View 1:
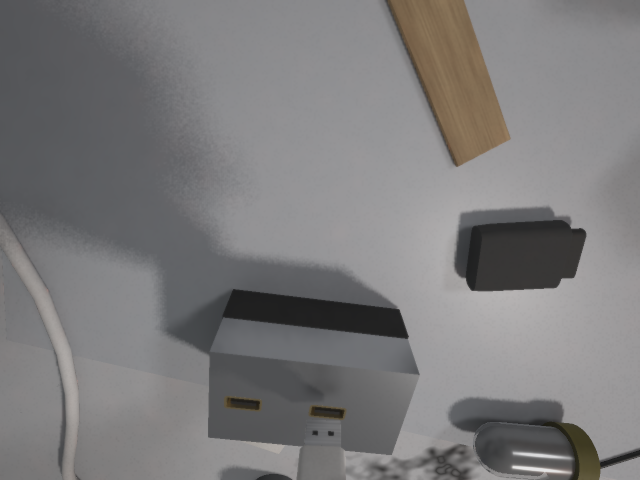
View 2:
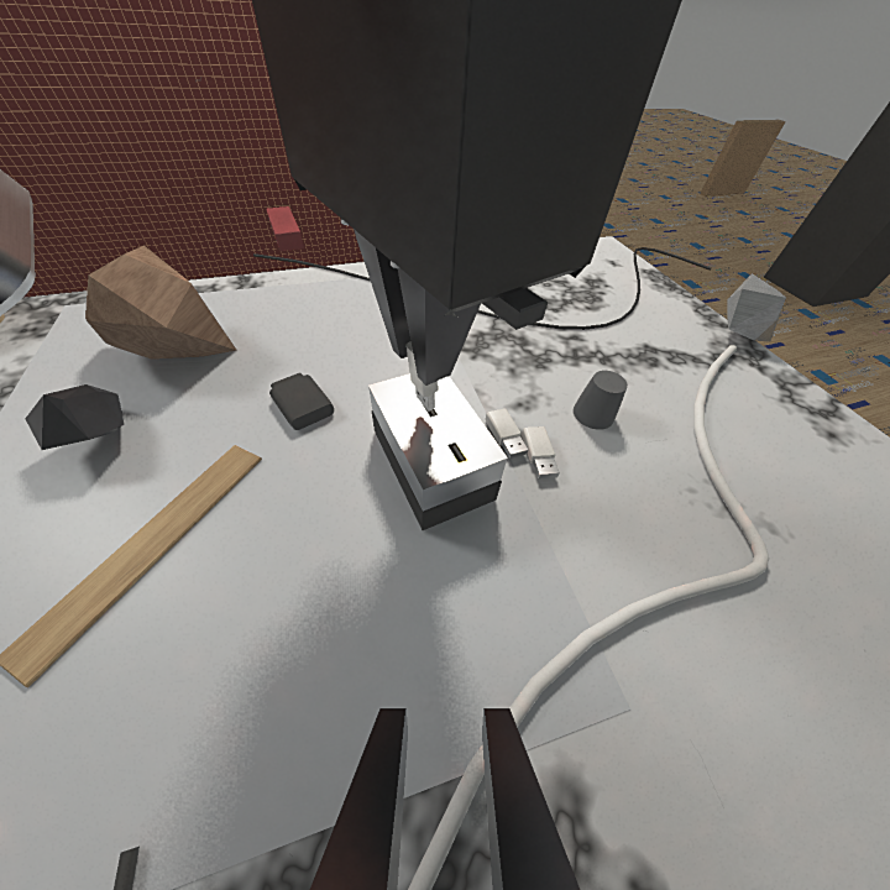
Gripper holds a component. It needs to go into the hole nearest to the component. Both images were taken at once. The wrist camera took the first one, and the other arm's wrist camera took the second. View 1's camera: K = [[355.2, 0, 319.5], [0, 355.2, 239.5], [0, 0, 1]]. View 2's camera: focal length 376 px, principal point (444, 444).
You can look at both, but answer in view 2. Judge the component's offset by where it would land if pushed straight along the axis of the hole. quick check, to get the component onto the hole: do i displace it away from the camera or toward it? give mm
away from the camera, 3.2 mm

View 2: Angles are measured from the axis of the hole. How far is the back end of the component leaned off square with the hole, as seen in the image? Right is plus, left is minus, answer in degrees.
-3°

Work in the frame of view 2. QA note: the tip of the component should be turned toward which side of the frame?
Left

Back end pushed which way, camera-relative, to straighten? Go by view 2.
Away from the camera.

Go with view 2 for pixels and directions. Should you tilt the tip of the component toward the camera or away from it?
toward

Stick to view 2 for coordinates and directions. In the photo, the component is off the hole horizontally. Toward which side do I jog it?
The right side

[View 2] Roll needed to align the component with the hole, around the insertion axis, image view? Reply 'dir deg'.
cw 8

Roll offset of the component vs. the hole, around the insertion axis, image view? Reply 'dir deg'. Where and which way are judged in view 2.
ccw 8
